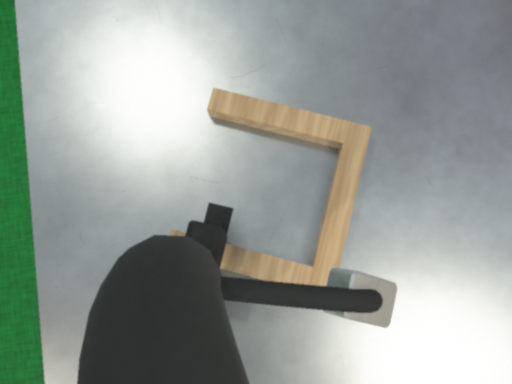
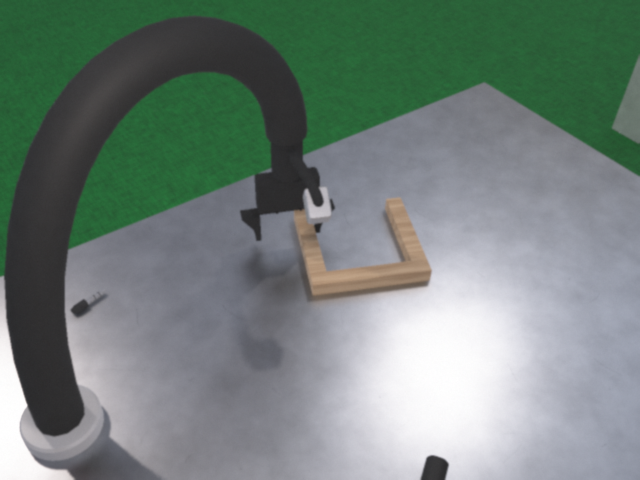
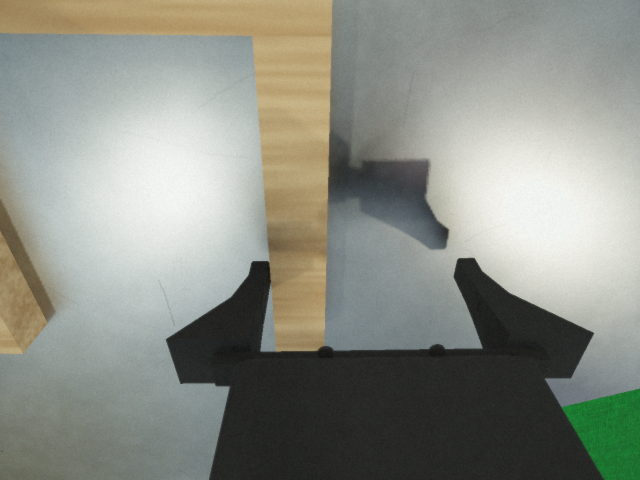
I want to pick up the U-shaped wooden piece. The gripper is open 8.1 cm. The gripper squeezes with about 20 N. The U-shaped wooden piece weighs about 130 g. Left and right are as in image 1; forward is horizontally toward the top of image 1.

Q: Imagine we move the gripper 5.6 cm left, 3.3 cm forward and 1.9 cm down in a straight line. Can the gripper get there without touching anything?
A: No
